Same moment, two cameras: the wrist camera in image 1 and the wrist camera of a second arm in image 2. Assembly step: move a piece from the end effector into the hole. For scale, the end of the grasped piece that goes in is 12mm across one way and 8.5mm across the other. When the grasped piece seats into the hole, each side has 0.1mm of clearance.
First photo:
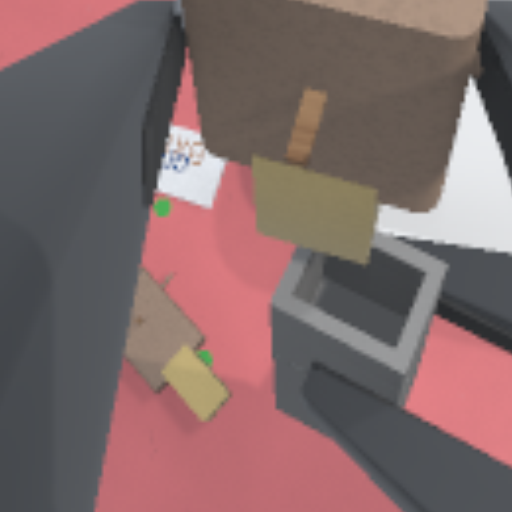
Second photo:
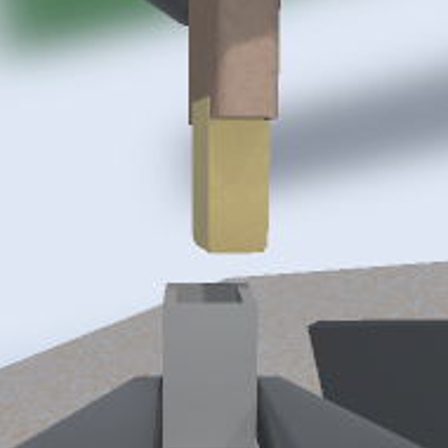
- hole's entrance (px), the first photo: (359, 283)
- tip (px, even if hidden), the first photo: (321, 214)
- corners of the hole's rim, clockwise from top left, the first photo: (325, 222), (426, 272), (395, 349), (291, 295)
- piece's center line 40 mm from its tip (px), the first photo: (329, 34)
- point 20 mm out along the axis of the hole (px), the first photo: (367, 215)
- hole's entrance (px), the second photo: (208, 293)
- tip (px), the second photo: (228, 248)
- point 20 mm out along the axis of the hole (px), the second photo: (209, 149)
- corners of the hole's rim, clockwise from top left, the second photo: (178, 285), (236, 285), (243, 302), (176, 302)
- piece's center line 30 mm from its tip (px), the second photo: (229, 37)
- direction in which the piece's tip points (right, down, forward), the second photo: [0.00, 0.99, 0.15]
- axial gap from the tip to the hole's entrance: 5.6 mm
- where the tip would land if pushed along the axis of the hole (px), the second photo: (227, 285)
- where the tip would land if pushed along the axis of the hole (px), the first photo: (320, 232)
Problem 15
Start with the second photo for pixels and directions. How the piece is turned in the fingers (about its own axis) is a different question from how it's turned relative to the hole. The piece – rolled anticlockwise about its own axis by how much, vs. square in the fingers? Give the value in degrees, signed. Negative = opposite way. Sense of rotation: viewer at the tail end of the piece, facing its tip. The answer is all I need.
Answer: -16.0
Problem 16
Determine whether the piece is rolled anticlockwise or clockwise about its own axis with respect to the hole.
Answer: anticlockwise
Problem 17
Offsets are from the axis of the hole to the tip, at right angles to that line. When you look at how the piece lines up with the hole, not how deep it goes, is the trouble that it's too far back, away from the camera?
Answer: Yes
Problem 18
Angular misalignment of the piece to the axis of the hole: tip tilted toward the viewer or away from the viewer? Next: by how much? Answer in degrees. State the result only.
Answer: 0.0°
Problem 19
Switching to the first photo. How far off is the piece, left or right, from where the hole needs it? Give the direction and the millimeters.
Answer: 4.7 mm left
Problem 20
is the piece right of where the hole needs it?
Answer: no
